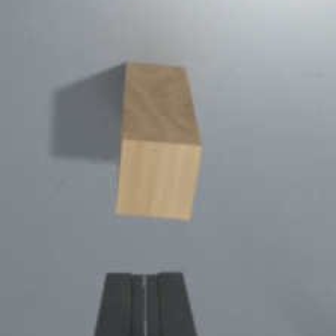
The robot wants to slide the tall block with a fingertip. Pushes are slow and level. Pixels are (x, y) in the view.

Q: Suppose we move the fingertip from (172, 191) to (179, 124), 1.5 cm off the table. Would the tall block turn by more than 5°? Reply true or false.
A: true

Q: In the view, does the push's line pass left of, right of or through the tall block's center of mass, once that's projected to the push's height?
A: Right of it
